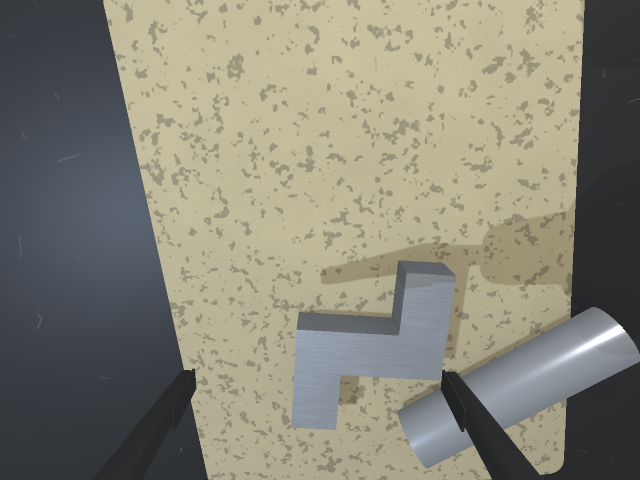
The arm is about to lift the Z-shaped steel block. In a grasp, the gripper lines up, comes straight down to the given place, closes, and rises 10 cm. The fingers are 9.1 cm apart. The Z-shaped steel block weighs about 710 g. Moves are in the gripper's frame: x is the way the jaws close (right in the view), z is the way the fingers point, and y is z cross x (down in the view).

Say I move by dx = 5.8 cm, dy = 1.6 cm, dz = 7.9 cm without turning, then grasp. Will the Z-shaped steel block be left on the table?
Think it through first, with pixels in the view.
Open fingertips: [340, 323] and [496, 323]
Their height above the table: 0.7 cm
Way in: a finger hits the Z-shaped steel block at [339, 342].
Answer: Yes.

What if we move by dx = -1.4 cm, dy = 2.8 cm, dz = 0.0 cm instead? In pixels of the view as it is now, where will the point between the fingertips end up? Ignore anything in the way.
[281, 442]

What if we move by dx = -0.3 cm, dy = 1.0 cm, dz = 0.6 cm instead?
[311, 392]
